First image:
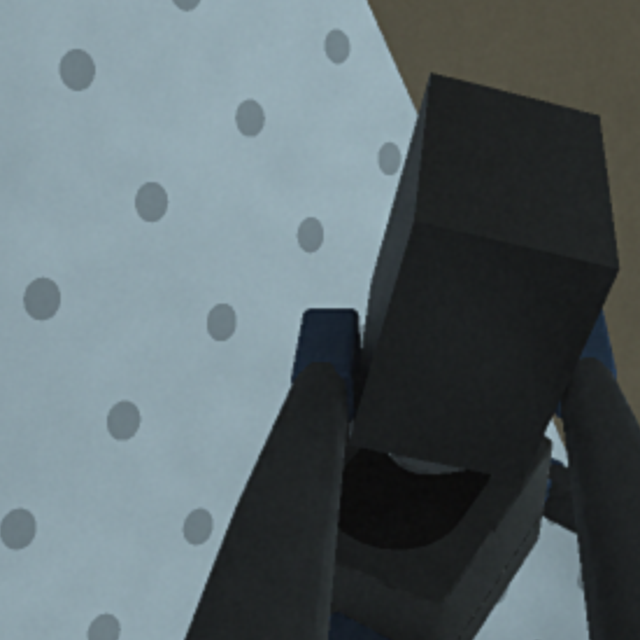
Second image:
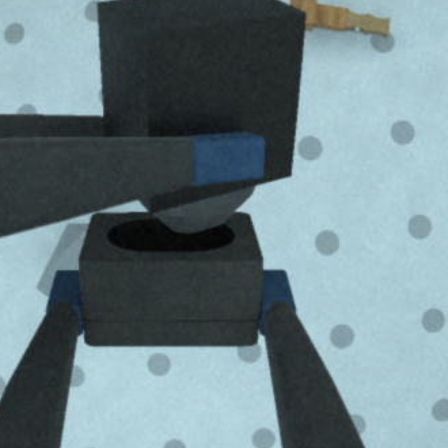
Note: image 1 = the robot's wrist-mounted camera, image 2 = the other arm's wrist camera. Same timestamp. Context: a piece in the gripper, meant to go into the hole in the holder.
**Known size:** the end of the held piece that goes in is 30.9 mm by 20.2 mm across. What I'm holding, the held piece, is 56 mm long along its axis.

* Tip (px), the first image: (420, 436)
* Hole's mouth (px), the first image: (411, 480)
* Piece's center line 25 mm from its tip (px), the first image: (458, 328)
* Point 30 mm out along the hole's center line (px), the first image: (418, 332)
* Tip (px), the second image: (196, 218)
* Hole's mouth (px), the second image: (170, 234)
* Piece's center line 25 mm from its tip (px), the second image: (198, 131)
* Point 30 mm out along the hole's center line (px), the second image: (170, 120)
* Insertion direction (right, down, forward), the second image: [0.00, 0.90, 0.43]
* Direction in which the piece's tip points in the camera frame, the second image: [0.01, 0.78, 0.62]
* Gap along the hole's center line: 3.7 mm
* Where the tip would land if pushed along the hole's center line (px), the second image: (196, 231)
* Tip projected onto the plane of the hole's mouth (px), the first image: (419, 452)
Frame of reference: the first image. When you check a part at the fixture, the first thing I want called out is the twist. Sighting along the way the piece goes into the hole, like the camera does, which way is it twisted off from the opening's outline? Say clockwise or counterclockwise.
counterclockwise
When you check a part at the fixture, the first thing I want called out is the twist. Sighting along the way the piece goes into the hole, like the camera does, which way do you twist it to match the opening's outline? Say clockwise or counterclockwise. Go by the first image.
clockwise
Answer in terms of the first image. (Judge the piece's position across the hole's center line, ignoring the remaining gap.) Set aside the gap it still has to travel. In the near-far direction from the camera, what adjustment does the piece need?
Move it nearer the camera.
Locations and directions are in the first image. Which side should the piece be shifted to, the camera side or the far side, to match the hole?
The camera side, 7.0 mm.
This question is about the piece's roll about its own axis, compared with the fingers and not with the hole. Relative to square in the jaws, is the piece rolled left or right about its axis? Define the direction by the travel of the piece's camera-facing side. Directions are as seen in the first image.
Left
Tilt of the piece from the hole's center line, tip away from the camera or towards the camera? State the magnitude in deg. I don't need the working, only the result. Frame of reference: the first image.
6° away
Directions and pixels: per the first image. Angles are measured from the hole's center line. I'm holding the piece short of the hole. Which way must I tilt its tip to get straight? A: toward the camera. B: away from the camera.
A
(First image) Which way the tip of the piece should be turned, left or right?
It should be turned to the right.
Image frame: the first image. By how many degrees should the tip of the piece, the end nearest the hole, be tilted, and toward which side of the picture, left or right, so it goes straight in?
11° to the right
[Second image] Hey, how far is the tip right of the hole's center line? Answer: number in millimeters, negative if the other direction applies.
6.6
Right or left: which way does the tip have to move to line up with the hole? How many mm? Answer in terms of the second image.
6.6 mm left
